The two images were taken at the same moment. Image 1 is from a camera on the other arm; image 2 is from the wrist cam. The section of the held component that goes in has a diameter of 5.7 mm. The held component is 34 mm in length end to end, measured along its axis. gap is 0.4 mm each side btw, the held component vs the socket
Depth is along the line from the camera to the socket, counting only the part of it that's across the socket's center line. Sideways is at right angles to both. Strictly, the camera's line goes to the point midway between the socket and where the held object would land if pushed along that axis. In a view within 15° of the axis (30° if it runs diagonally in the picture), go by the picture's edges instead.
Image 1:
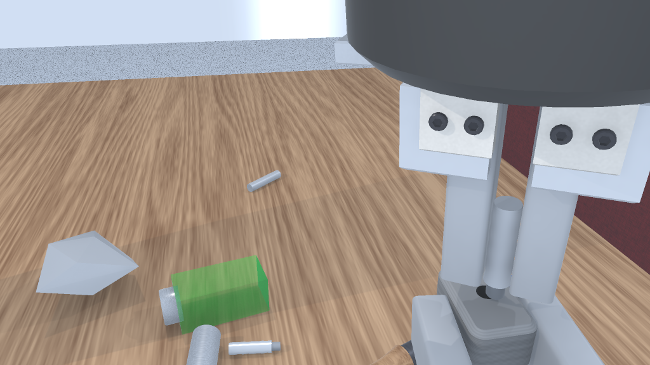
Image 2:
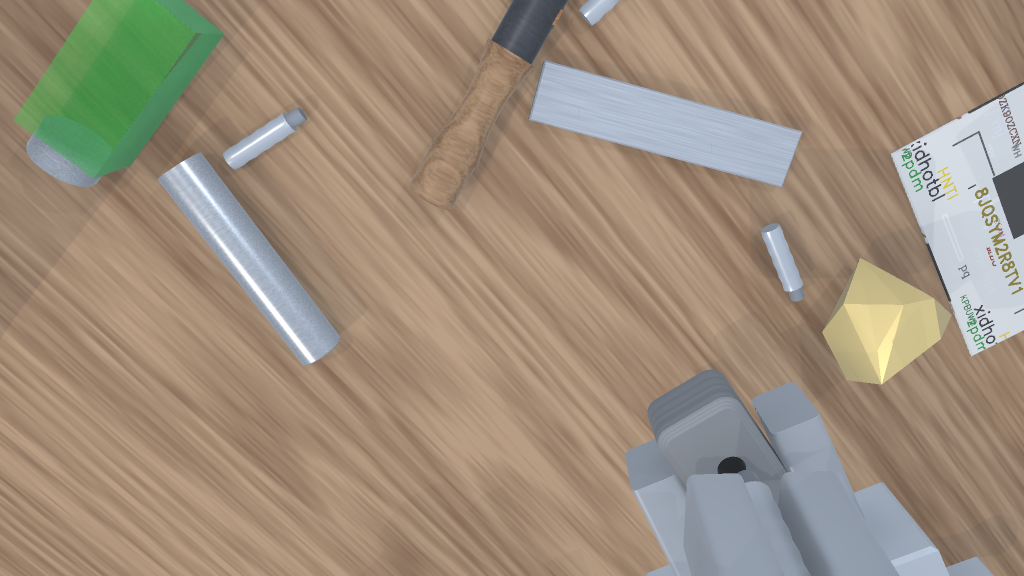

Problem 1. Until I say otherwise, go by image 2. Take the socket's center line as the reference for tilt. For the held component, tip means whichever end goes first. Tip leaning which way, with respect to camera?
Toward the camera.

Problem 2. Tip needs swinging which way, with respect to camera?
Away from the camera.

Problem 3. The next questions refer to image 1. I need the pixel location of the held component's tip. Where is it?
(494, 293)

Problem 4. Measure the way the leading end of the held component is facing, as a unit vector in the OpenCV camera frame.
[0.08, 0.85, 0.52]

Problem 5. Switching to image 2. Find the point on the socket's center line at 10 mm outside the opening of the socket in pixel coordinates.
(744, 495)

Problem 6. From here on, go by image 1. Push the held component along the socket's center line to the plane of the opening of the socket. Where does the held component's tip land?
(494, 297)

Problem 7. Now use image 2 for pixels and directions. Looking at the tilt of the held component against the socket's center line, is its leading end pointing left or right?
right

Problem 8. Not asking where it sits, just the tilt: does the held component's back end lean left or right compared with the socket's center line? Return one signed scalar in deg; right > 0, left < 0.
-2.0

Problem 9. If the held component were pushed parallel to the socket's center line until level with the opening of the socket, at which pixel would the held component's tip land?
(743, 475)

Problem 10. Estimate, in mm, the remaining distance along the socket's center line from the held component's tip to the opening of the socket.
1.7 mm

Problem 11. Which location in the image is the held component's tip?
(745, 479)

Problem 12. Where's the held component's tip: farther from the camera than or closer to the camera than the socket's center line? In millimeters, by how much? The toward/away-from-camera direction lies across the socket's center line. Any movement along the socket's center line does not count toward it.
farther, 2.7 mm

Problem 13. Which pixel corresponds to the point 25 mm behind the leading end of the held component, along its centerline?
(779, 559)

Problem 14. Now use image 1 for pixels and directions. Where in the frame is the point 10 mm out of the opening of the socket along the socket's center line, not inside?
(490, 267)

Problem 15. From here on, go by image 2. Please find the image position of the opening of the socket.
(731, 469)

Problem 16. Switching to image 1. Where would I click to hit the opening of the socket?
(486, 292)
